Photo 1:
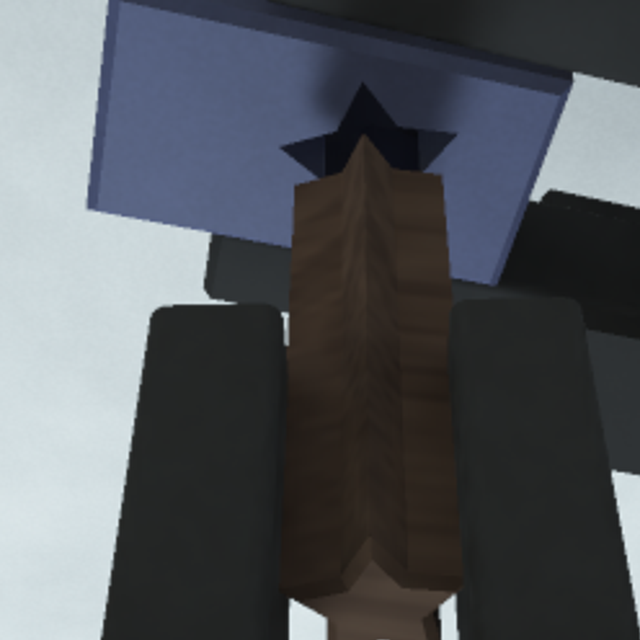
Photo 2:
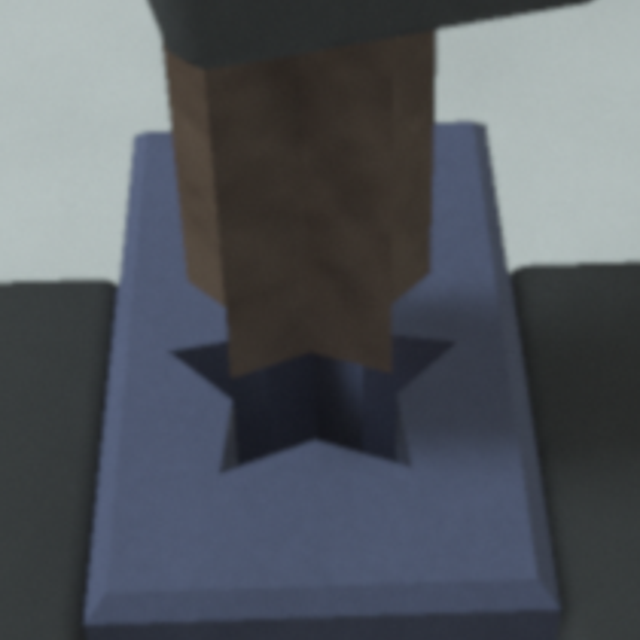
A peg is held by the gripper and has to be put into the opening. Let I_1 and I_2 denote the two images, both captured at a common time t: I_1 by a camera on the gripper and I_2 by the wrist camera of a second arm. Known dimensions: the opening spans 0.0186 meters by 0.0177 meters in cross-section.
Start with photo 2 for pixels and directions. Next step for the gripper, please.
It's lined up and straight, so push it straight in.

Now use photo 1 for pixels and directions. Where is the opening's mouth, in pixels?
(370, 165)

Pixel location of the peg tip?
(370, 195)

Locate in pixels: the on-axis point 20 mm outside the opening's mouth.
(373, 285)

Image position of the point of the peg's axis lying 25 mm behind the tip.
(373, 356)

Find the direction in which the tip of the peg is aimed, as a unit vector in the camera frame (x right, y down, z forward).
[-0.02, -0.73, 0.69]

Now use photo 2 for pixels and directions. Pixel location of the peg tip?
(309, 314)

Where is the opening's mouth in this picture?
(313, 379)

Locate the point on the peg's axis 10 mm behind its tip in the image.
(304, 178)

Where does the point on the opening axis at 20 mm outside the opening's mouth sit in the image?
(302, 109)

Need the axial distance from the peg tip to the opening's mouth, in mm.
5.3 mm

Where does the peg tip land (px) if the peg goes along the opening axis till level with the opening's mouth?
(312, 378)

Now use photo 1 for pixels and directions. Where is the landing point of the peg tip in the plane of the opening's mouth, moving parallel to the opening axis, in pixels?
(369, 165)
